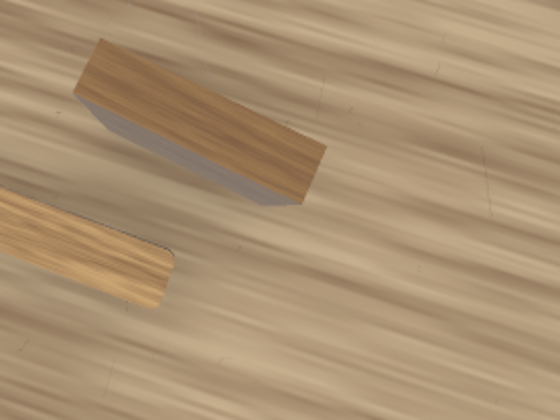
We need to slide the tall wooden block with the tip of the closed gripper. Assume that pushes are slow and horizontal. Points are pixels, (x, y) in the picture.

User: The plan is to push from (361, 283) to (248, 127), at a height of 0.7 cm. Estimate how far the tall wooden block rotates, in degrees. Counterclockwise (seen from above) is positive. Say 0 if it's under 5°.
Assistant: 23
